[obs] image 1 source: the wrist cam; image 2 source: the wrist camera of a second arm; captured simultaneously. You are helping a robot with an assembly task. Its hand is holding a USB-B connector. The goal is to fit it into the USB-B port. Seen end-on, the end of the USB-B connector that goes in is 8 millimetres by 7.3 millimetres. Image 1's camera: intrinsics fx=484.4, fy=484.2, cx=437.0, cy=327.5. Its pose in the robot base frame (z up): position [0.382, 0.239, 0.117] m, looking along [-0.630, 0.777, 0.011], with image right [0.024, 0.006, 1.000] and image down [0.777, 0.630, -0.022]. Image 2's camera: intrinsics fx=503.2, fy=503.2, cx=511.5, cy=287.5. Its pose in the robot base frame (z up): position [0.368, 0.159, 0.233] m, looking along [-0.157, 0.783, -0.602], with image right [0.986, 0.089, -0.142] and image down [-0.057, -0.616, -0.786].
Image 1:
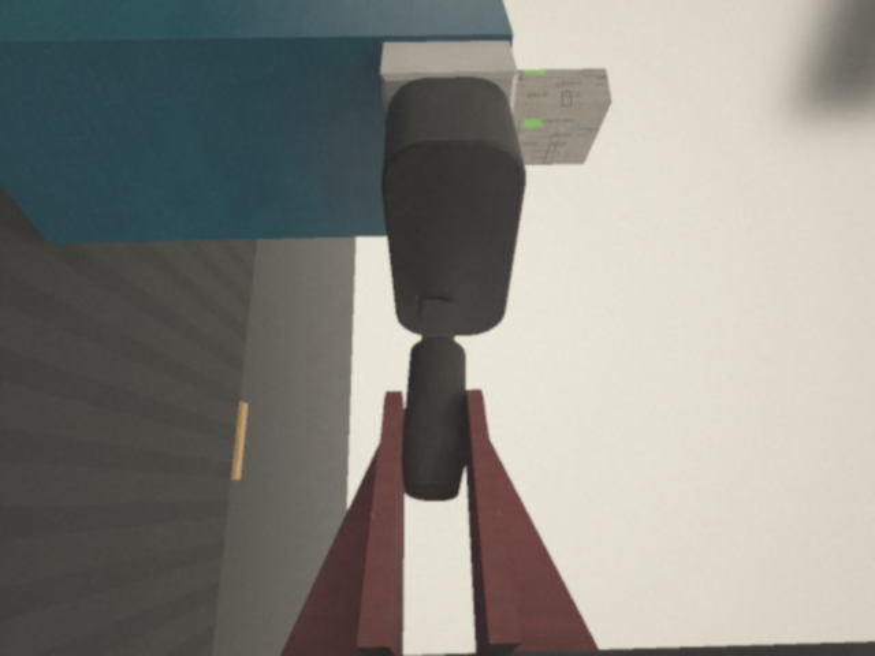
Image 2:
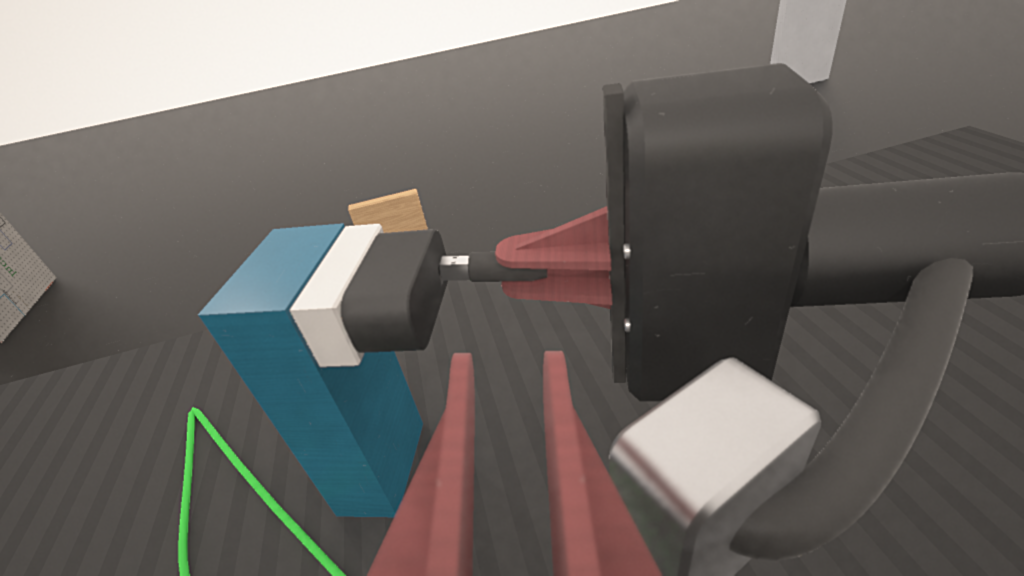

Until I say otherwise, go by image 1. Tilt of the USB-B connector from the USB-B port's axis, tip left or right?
Right
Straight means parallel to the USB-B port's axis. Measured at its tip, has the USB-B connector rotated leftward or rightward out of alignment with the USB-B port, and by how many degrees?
Rightward, 3°
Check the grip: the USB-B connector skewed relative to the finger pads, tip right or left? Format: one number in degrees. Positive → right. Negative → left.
+3
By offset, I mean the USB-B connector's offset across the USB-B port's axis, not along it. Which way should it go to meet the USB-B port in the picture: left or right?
Left
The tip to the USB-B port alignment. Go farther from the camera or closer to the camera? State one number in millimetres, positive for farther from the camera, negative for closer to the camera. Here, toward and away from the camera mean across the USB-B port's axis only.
-1
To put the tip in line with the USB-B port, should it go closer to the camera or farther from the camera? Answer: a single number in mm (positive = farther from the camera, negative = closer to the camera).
-1
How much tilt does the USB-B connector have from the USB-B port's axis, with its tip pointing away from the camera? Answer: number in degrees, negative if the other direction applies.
0
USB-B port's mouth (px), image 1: [433, 308]
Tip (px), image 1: [439, 310]
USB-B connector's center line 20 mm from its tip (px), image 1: [436, 382]
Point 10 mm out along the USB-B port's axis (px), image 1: [434, 342]
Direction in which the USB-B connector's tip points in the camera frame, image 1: [0.04, -0.78, 0.63]
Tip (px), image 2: [441, 267]
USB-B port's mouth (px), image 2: [441, 271]
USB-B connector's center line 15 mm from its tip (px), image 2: [477, 267]
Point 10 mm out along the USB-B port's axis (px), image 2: [465, 269]
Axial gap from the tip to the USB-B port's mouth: 0 mm
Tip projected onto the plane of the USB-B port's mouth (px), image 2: [441, 267]
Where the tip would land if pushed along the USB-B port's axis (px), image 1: [439, 309]
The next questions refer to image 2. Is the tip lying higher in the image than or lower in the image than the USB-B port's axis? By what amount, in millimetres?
2 mm higher
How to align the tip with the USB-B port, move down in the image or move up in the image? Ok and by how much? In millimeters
2 mm down
